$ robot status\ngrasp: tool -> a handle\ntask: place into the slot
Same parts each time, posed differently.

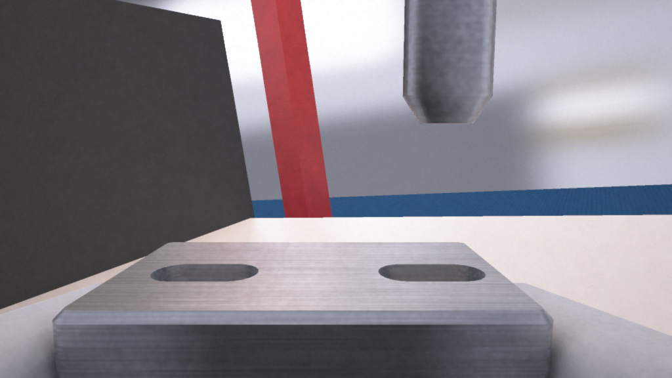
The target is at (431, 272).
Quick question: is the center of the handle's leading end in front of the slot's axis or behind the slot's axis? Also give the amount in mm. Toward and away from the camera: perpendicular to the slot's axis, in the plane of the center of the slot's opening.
behind, 2 mm
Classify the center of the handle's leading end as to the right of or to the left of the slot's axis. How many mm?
right, 2 mm
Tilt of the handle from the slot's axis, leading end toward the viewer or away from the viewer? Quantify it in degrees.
0.0°
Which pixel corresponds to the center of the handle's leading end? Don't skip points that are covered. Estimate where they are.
(446, 123)
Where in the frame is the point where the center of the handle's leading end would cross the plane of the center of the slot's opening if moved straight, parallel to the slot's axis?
(441, 269)
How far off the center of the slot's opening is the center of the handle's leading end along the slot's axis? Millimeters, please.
22 mm

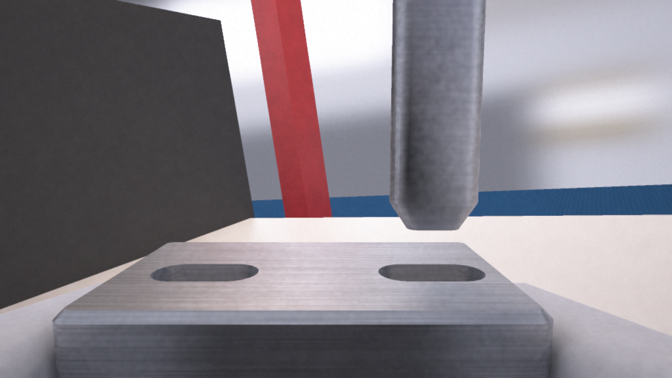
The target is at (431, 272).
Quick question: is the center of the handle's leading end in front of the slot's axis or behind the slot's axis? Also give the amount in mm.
0 mm
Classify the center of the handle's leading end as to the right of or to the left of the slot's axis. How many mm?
0 mm
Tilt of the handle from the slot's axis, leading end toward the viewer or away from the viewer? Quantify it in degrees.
0.0°
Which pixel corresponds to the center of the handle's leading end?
(432, 228)
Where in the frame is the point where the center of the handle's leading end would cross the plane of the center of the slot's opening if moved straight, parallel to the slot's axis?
(431, 272)
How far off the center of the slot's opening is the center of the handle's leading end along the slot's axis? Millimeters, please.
7 mm

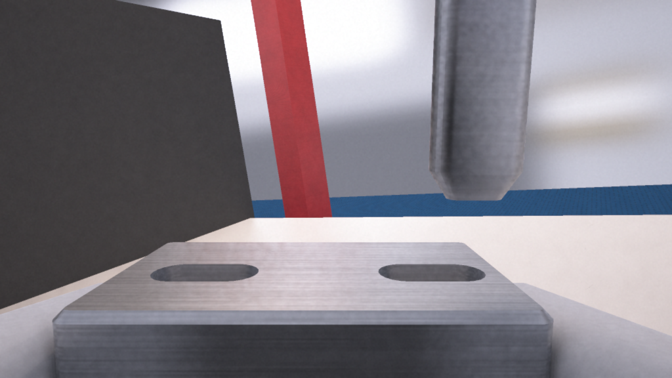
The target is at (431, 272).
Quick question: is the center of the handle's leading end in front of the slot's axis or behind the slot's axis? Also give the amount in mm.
in front, 1 mm
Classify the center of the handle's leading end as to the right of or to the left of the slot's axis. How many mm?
right, 6 mm
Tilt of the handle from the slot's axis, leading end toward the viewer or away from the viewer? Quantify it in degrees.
away, 3.3°
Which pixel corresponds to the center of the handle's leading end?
(473, 198)
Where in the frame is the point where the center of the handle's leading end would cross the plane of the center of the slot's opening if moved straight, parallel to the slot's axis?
(470, 277)
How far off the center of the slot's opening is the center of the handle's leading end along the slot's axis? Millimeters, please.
12 mm

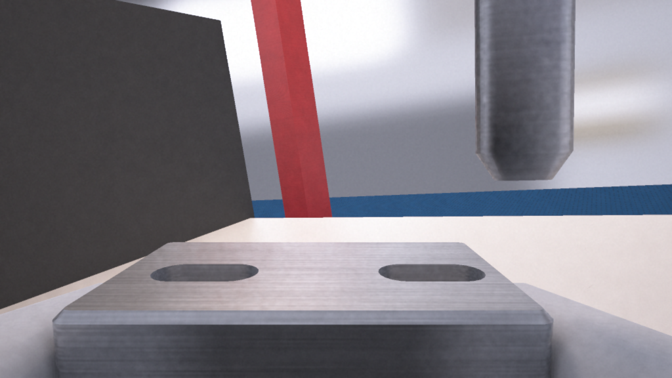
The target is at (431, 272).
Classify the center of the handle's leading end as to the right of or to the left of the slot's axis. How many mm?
right, 12 mm
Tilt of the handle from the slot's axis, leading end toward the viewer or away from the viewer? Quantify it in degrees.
toward, 1.2°
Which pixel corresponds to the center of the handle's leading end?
(522, 179)
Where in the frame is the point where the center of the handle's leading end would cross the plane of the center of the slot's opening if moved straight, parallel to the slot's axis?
(517, 275)
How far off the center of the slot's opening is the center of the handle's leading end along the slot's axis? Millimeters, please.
14 mm

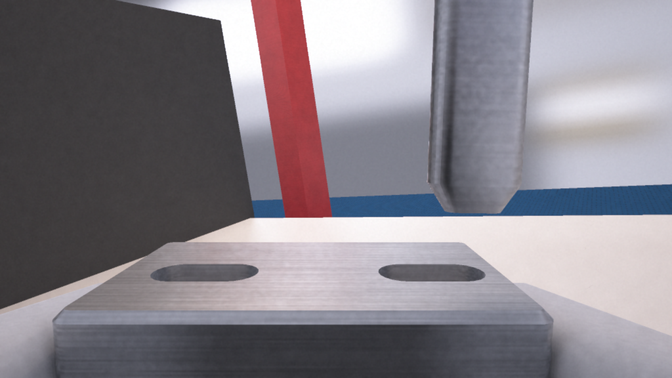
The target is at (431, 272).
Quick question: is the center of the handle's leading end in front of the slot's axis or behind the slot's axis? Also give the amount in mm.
in front, 2 mm
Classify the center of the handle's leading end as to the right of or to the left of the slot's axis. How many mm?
right, 6 mm
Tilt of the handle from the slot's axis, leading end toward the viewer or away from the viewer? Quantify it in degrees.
toward, 1.3°
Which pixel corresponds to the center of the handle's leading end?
(472, 211)
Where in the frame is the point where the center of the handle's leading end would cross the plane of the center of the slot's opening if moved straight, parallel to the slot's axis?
(469, 280)
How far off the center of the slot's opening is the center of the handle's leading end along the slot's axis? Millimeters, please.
10 mm

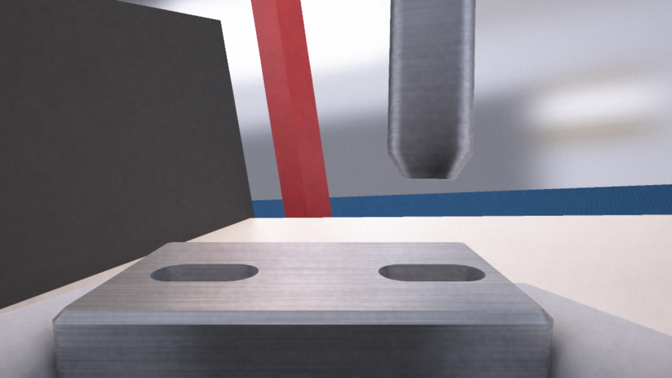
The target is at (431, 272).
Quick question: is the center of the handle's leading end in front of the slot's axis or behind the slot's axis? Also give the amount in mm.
behind, 2 mm
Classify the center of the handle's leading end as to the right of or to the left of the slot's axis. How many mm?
left, 1 mm
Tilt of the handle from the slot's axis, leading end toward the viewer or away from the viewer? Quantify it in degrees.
toward, 8.7°
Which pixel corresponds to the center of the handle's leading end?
(428, 179)
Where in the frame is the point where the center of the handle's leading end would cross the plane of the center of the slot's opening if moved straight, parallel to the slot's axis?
(426, 267)
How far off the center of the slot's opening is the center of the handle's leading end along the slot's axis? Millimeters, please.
14 mm

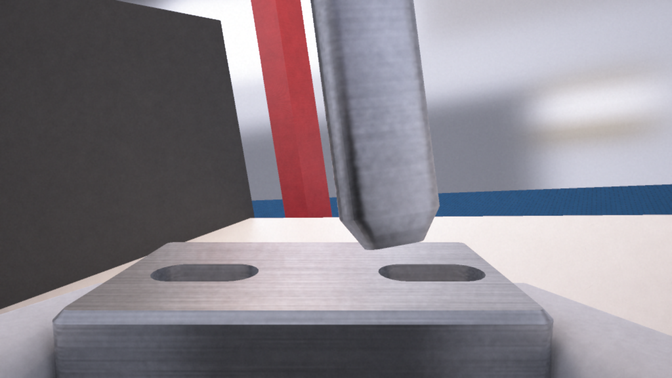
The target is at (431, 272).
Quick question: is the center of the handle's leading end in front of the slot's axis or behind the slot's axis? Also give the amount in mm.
in front, 12 mm
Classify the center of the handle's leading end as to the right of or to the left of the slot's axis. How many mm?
left, 5 mm
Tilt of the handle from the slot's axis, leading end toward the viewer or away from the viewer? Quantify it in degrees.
toward, 3.8°
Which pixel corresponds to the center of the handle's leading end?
(394, 244)
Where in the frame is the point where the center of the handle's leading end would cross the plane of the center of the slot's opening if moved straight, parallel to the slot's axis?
(393, 298)
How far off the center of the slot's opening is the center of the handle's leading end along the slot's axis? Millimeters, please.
7 mm

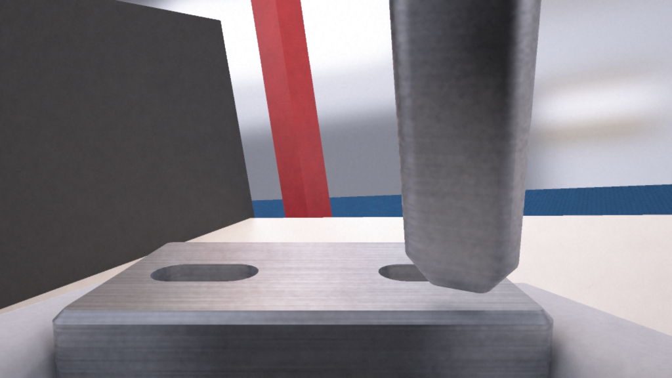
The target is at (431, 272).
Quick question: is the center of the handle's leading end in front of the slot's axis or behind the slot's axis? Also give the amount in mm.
in front, 12 mm
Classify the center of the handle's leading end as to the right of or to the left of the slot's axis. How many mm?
right, 4 mm
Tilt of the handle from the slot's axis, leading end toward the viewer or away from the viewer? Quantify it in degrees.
away, 21.3°
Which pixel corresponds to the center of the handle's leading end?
(459, 281)
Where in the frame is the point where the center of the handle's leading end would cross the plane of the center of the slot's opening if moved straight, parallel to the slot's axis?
(458, 303)
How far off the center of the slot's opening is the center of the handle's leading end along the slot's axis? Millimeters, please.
3 mm
